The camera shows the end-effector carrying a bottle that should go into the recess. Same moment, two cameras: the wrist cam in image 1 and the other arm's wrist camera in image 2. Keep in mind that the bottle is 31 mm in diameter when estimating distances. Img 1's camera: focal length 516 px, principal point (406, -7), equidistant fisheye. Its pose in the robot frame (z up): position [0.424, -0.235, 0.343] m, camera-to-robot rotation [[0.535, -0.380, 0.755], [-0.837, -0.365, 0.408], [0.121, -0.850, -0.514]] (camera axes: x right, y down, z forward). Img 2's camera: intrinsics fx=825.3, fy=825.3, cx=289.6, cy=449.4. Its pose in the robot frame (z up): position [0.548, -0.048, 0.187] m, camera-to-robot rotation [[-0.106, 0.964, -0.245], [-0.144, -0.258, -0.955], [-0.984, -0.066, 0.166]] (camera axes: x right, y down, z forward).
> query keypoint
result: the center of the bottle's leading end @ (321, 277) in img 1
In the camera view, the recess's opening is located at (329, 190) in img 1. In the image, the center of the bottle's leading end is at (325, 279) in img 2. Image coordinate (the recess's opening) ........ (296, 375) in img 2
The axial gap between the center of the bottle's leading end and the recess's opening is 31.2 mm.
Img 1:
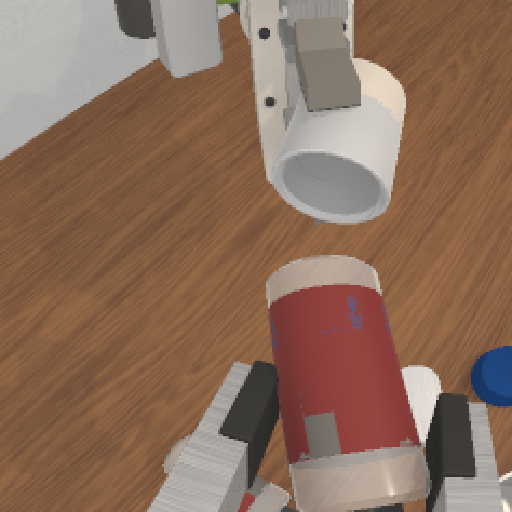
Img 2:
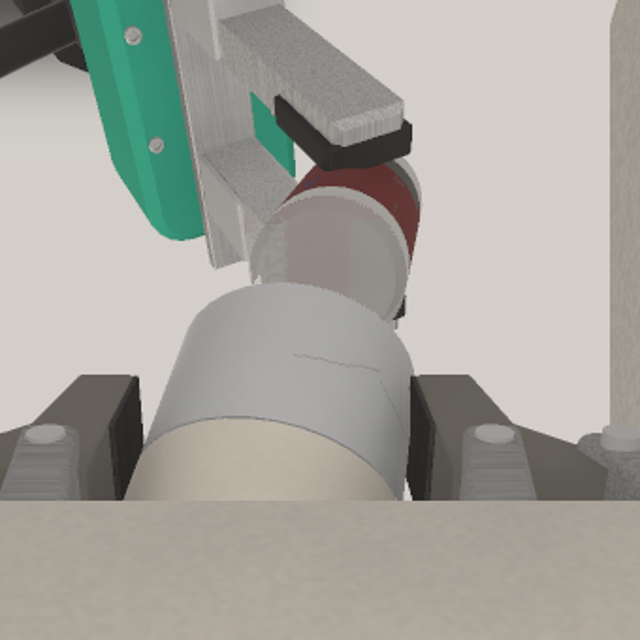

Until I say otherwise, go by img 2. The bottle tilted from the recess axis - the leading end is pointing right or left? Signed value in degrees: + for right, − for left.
-4
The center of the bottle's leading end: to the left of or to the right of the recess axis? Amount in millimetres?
1.1 mm right
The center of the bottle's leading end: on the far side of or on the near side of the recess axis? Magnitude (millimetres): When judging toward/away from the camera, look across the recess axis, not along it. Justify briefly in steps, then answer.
Img 2: leading end at (325, 279), recess at (296, 375)
Img 1: leading end at (321, 277), recess at (329, 190)
Let g be the gap along the axis, d the offset away from img 2's camera, and s the offset to the right in img 2
s ≈ 1.1 mm
In img 2 it looks 19.2 mm out along the axis: 0.71 g - 0.7 d = 19.2
In img 1 it looks 4.3 mm across the axis (right is positive): 0.93 d + 0.37 s = 4.3
Solving: g = 31.2 mm, d = 4.2 mm
Final answer: 4.2 mm to the far side
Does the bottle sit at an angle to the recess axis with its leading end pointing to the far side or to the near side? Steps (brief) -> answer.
Leading end at (325, 279)
50 mm back along its center line: (355, 216)
If it were straight, that would be at (355, 146)
The difference has a component of 62.0 px to the far side
At about 3.76 px/mm, that's 62.0 / 3.76 = 16.5 mm
Its back end leans asin(16.5 / 50) = 19° that way, so its leading end points to the near side
Final answer: Near side
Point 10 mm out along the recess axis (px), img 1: (322, 215)
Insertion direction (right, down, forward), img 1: [0.11, -0.51, 0.85]
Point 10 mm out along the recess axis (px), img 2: (306, 335)
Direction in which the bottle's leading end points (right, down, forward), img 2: [-0.18, 0.48, -0.86]
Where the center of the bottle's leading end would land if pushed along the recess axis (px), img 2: (299, 394)
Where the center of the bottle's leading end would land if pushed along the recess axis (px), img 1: (342, 193)
